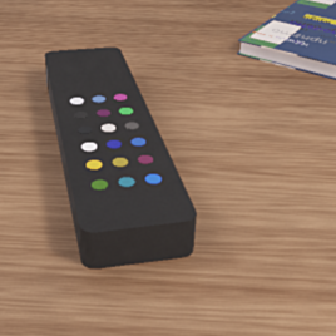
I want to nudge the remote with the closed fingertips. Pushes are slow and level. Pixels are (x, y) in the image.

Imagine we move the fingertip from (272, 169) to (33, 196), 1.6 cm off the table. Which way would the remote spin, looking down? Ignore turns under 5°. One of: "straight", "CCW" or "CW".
CW
